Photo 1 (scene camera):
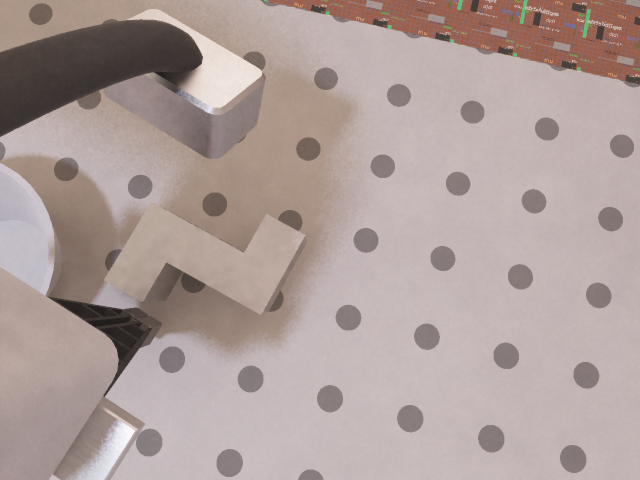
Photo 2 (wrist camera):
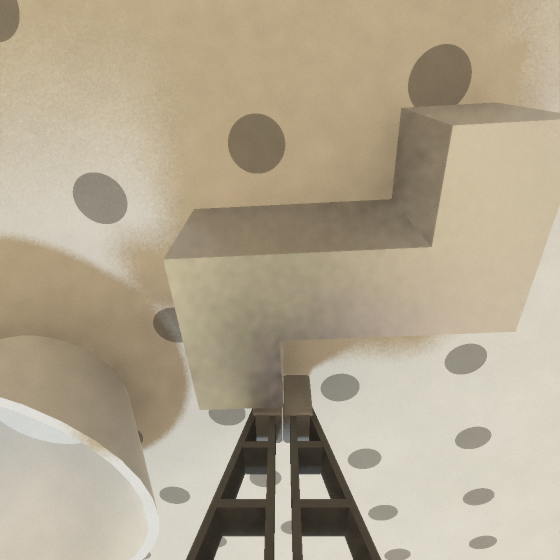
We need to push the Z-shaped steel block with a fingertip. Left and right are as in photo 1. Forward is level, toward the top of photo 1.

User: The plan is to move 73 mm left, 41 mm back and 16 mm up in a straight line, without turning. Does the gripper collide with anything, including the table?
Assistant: No
